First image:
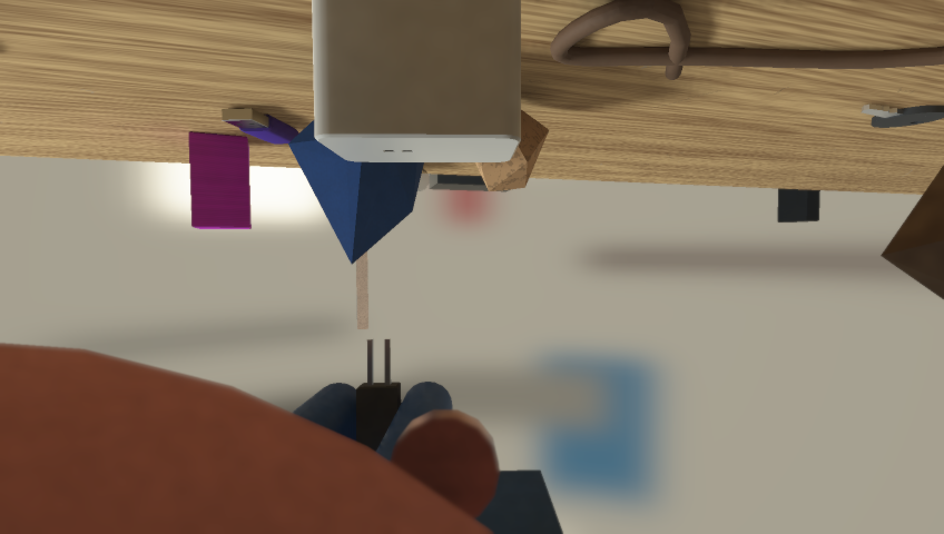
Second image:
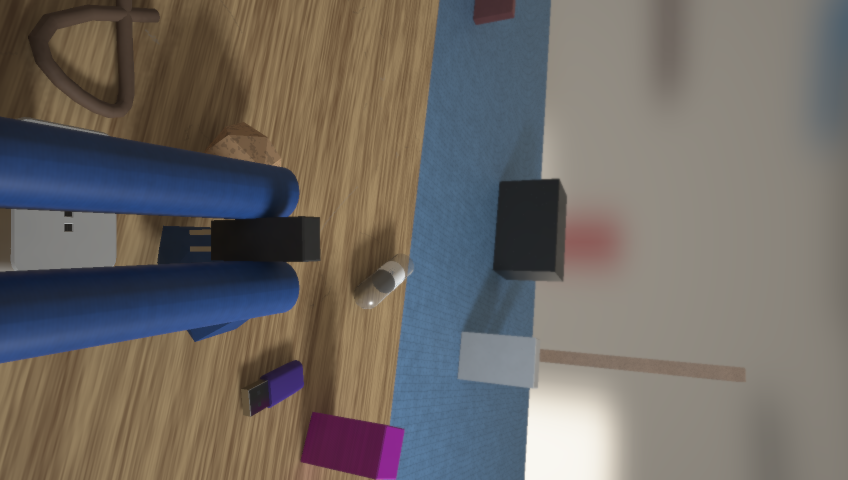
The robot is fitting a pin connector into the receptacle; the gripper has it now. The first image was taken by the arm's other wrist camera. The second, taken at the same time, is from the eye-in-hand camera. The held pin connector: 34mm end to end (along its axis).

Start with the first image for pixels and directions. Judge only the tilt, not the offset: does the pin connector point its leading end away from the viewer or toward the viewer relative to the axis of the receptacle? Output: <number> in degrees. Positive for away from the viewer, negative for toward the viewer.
6
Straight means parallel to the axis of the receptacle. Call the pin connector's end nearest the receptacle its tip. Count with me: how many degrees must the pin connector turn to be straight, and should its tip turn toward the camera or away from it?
6 degrees, toward the camera.
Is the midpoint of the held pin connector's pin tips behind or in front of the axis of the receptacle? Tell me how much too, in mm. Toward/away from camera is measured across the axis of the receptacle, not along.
4.2 mm behind
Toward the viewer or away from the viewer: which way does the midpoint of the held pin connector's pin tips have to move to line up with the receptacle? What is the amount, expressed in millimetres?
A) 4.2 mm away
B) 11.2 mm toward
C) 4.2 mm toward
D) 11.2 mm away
C
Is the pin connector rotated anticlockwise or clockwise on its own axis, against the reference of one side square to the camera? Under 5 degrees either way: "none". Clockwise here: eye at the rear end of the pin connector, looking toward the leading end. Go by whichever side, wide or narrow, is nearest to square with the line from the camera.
anticlockwise
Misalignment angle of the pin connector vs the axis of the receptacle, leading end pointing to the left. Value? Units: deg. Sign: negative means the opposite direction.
0
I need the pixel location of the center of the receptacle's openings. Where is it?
[398, 151]
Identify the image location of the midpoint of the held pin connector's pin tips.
[378, 339]
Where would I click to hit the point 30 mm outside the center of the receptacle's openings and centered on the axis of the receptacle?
[400, 307]
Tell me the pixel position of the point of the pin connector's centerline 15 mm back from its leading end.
[379, 414]
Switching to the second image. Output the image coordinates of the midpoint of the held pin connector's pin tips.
[192, 240]
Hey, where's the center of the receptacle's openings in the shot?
[68, 220]
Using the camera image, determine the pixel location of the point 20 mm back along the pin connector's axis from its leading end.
[256, 239]
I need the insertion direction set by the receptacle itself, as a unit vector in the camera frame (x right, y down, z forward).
[-0.91, 0.00, 0.41]
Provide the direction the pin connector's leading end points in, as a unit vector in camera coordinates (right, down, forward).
[-0.86, 0.01, 0.51]
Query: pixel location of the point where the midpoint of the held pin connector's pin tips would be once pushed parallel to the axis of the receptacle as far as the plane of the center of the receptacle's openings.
[83, 240]
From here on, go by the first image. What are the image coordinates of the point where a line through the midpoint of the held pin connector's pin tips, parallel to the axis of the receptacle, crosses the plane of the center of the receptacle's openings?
[376, 154]
